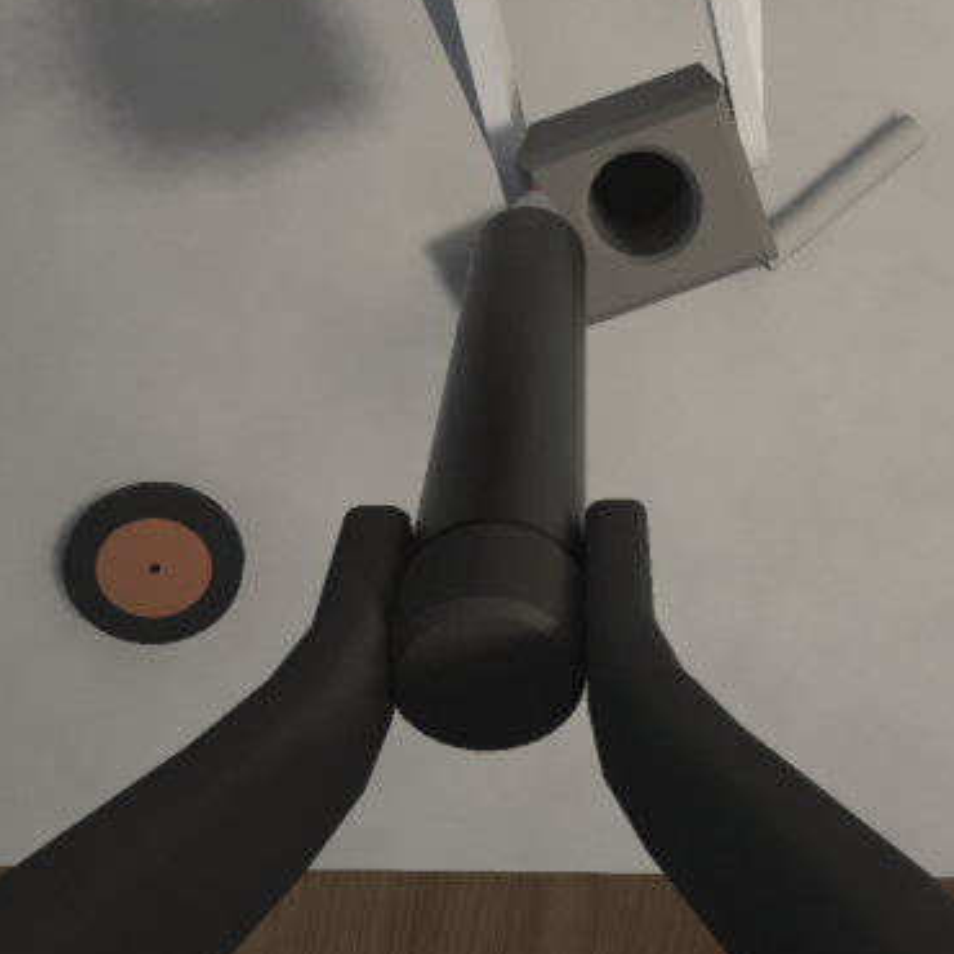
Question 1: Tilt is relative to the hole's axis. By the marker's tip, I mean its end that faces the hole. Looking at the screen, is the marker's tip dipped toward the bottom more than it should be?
No
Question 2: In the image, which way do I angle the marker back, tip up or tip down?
Tip down
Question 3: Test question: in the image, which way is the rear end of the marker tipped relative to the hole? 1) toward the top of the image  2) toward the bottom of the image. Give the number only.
2
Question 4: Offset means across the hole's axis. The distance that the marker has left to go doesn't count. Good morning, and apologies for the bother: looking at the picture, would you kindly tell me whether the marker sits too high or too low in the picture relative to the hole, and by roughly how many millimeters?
Too high, by 4.6 mm
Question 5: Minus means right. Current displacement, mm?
17.5 mm
